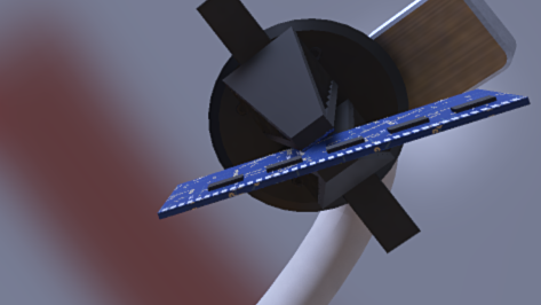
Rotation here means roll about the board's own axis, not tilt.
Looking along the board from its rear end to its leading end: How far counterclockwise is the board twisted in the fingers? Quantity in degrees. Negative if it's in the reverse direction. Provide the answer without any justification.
19
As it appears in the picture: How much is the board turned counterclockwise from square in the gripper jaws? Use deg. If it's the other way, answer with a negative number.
-19
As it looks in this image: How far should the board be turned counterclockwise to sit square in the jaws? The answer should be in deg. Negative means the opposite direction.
19
